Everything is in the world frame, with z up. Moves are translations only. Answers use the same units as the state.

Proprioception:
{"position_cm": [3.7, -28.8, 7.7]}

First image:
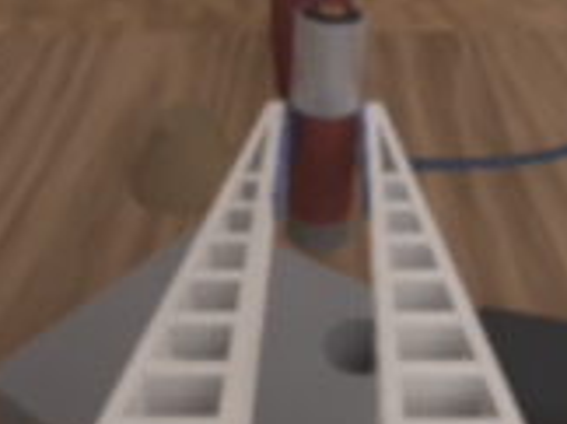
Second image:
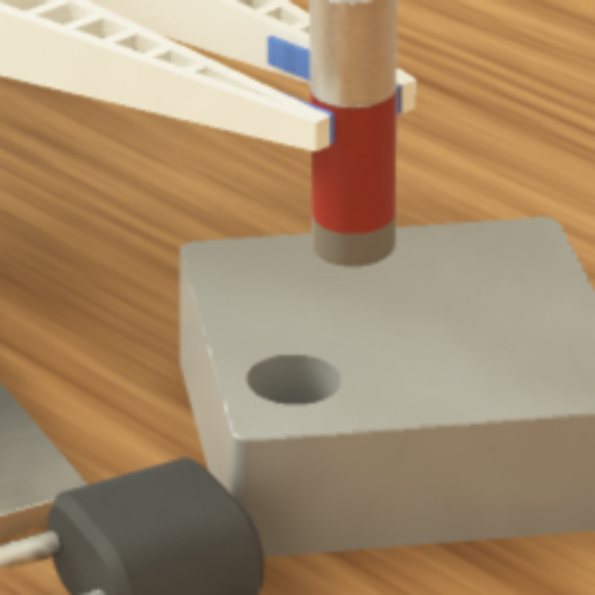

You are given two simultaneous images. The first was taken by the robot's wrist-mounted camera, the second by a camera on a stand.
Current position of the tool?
[3.7, -28.8, 7.7]

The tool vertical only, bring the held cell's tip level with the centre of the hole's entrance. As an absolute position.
[3.7, -28.8, 5.2]

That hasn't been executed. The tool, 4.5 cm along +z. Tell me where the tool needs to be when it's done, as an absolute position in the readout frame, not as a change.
[3.7, -28.8, 12.2]
